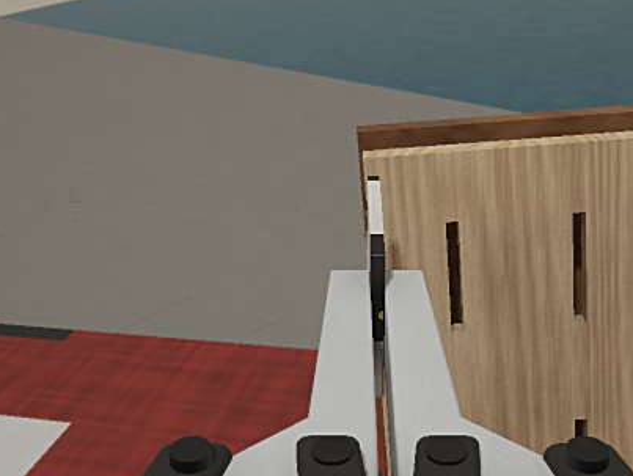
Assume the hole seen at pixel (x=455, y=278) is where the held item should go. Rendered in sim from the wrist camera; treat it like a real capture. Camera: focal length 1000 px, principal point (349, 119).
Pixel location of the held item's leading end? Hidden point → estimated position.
(372, 238)

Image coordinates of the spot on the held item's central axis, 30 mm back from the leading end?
(377, 321)

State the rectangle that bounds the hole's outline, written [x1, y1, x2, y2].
[445, 221, 464, 334]

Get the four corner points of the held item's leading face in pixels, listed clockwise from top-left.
(367, 175), (379, 175), (378, 298), (366, 298)

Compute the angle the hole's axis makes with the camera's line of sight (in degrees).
27 degrees

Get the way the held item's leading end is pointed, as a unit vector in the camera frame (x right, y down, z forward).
[0.00, -0.31, 0.95]

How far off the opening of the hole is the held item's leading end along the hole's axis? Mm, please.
12.6 mm

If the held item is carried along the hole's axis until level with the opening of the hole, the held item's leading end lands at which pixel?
(371, 210)

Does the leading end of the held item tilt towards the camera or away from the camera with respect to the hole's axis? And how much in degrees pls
0 degrees

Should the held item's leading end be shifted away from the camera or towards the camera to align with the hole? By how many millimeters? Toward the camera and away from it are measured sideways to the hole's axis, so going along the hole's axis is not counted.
away, 16.8 mm

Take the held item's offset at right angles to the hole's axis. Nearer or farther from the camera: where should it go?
farther

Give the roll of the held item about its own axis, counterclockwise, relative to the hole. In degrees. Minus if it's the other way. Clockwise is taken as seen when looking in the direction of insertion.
-5

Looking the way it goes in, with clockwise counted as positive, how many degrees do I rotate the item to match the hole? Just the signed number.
-5

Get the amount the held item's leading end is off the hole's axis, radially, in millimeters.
22.0 mm
